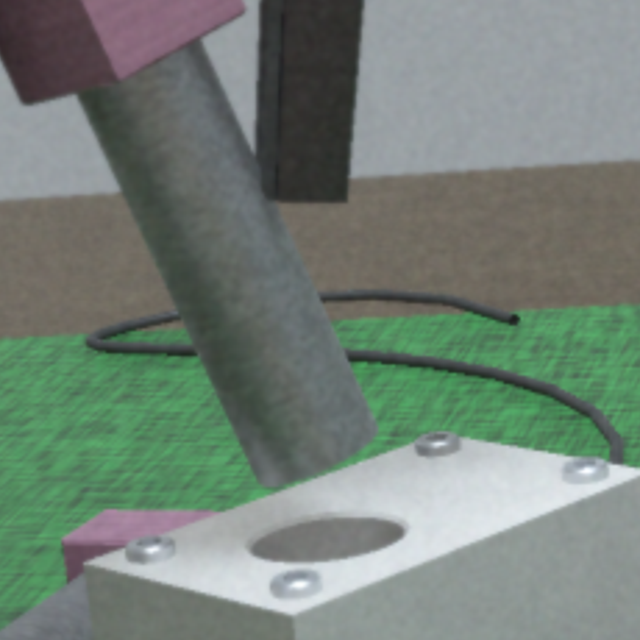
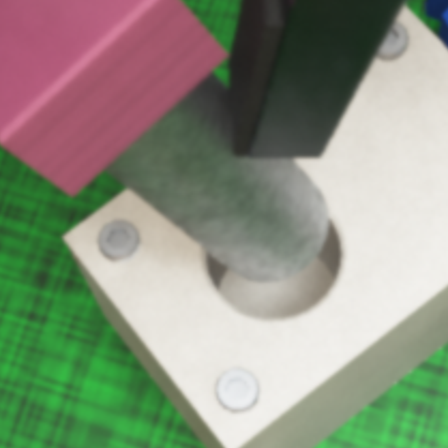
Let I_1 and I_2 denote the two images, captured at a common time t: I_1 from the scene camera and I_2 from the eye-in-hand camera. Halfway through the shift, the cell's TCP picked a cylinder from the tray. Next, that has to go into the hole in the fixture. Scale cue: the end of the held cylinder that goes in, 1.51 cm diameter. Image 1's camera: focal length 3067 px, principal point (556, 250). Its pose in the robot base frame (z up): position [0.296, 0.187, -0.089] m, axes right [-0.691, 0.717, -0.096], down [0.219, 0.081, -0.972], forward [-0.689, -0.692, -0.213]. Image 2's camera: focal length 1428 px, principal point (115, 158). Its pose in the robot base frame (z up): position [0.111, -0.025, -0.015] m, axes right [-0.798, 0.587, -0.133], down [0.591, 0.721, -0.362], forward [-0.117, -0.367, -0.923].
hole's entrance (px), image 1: (327, 536)
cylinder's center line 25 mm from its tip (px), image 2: (194, 153)
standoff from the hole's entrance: 10 mm
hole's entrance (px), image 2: (272, 251)
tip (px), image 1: (318, 454)
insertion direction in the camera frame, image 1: [0.10, 0.97, 0.21]

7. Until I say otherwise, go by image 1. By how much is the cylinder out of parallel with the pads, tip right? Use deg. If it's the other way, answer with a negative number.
26
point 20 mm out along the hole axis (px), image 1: (308, 367)

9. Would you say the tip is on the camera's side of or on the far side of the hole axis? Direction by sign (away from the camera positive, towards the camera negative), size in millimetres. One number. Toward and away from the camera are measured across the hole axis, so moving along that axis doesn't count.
1

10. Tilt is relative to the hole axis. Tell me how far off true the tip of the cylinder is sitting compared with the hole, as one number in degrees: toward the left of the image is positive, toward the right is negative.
-18°

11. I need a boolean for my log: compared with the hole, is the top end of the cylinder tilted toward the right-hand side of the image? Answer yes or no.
no
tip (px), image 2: (270, 224)
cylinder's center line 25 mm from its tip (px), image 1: (227, 258)
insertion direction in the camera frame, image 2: [0.13, 0.36, 0.92]
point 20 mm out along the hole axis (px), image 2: (267, 200)
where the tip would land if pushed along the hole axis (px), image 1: (327, 535)
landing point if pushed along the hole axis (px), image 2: (273, 247)
